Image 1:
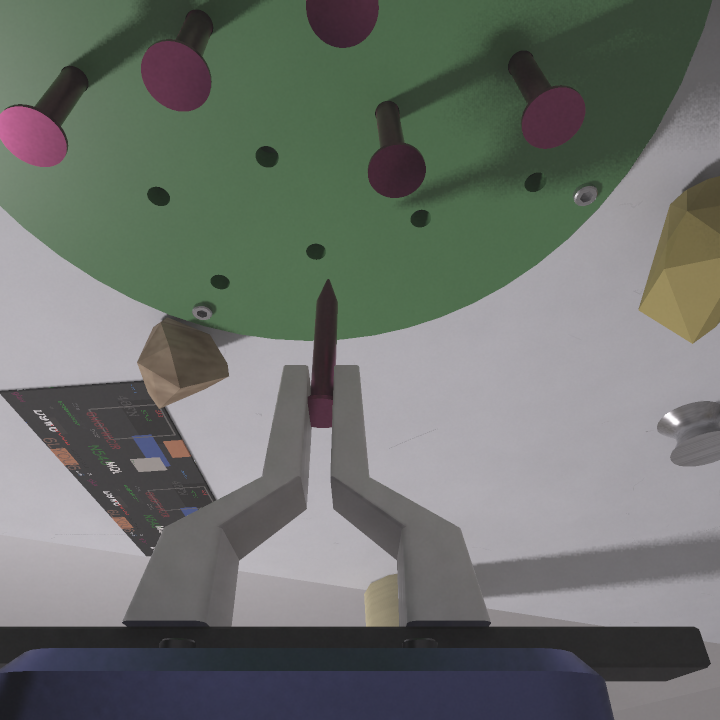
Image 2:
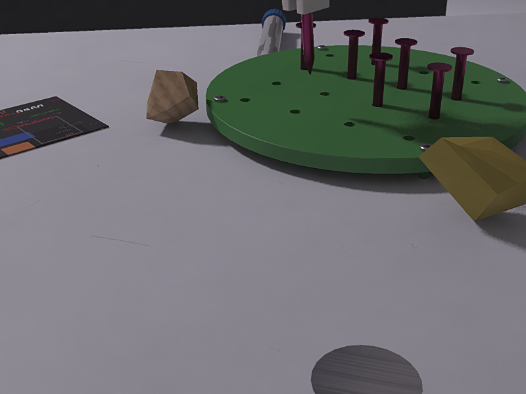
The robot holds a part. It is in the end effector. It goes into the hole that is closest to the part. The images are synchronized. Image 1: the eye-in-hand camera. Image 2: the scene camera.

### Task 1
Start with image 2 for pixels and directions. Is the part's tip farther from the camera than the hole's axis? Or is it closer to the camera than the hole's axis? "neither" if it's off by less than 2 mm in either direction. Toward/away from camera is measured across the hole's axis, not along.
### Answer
neither

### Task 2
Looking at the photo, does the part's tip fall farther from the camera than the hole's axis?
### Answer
yes

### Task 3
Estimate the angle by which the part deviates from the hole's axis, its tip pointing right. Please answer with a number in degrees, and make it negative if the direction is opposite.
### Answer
5

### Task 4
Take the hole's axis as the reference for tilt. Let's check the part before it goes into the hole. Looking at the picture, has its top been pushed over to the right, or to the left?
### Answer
Left

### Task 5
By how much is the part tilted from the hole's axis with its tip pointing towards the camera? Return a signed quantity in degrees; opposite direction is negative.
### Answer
-1

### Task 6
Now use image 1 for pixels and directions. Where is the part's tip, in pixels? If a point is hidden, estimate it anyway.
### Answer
(328, 280)

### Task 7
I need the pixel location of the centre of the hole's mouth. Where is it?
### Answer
(316, 251)

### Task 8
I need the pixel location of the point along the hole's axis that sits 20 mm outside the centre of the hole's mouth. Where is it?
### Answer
(315, 296)

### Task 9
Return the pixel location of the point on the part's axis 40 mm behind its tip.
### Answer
(322, 404)

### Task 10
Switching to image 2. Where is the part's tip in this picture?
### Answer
(310, 74)

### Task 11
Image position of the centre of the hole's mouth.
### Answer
(295, 111)

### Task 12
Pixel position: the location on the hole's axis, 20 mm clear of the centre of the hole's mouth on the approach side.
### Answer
(296, 76)

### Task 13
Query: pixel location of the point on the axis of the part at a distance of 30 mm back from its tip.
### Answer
(307, 18)

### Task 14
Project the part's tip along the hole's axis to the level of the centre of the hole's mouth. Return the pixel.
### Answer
(309, 111)

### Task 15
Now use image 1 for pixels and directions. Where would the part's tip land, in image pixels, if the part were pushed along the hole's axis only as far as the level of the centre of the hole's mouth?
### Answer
(328, 234)
